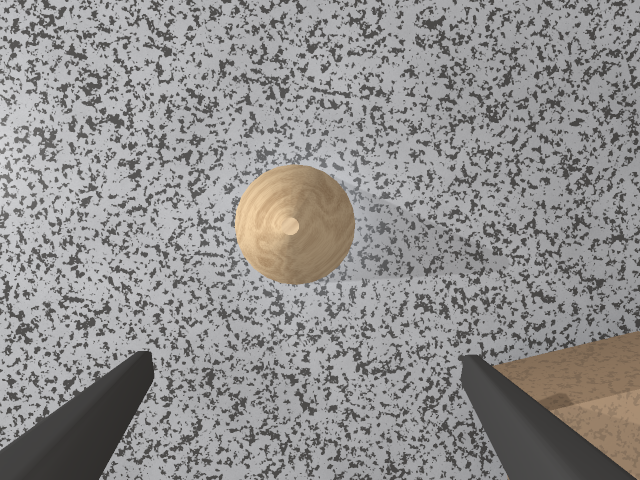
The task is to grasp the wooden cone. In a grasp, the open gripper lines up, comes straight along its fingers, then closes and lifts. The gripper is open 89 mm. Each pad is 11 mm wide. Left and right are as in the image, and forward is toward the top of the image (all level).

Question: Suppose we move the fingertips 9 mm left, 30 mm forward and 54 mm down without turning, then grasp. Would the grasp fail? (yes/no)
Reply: yes
